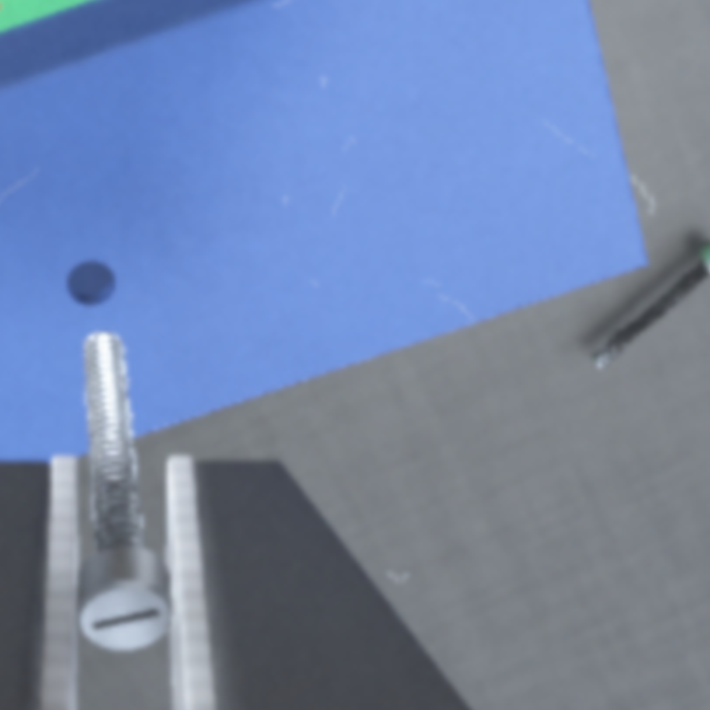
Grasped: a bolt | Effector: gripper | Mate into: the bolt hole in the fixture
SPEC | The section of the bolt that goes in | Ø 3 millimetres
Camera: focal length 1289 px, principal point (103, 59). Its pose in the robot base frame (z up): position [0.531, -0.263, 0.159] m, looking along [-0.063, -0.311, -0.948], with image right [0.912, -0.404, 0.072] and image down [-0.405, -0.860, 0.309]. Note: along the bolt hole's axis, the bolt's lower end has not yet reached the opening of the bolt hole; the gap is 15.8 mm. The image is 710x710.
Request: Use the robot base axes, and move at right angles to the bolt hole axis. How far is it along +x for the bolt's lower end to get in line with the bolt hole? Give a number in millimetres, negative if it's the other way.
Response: -1.2
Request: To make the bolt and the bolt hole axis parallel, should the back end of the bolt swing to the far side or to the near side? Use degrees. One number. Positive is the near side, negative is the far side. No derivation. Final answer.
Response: 10
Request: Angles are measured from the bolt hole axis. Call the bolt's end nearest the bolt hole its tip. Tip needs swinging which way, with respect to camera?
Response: Away from the camera.
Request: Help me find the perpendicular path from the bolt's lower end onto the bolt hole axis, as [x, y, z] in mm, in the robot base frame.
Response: [-1.2, -3.0, 0.0]
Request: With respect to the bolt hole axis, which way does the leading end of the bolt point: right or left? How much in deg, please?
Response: right, 2°
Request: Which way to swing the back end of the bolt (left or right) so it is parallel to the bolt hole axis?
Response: right
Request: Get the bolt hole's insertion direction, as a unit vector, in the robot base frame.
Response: [0.00, 0.00, -1.00]
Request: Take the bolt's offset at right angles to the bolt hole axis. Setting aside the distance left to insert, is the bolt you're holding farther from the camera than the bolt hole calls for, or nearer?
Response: Nearer
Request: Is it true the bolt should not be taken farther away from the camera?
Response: No
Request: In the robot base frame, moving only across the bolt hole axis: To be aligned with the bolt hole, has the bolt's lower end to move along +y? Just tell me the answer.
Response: no
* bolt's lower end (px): (103, 346)
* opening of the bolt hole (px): (91, 283)
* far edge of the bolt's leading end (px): (105, 361)
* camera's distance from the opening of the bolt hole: 11.1 cm
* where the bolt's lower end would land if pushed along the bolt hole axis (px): (89, 248)
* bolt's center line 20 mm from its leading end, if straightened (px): (127, 525)
